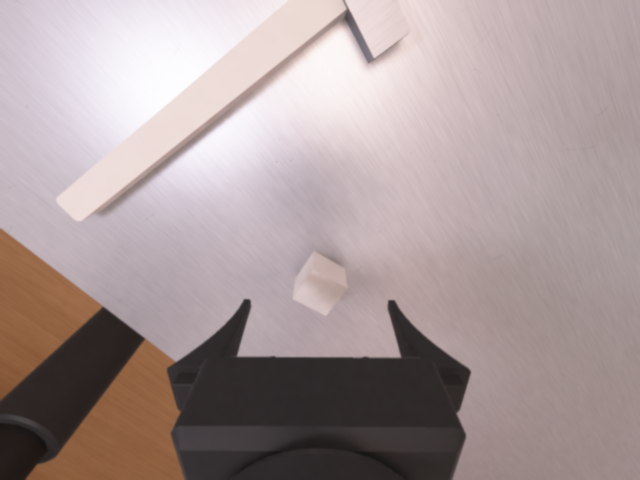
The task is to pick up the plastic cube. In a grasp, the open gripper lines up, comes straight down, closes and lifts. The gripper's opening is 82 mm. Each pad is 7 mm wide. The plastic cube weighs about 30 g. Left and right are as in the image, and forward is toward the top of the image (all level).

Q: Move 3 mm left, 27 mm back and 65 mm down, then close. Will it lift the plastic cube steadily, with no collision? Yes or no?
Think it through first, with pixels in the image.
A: Open fingertips: [267, 282] and [365, 283]
Their height above the table: 21 mm
Way in: clear.
The fingers overlap it by 12 mm from their tips.
Width at the pads: 40 mm
Once gripped, the pads press on it about 10° from head-on.
Weight: about 30 g
Center of mass: [319, 282], 3 mm horizontally from the middle of where it's gripped
The pads can hold that.
Answer: Yes

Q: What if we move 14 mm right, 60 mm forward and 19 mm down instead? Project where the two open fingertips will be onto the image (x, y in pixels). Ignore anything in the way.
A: [273, 196] and [415, 197]

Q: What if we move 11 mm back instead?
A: [252, 317] and [386, 318]
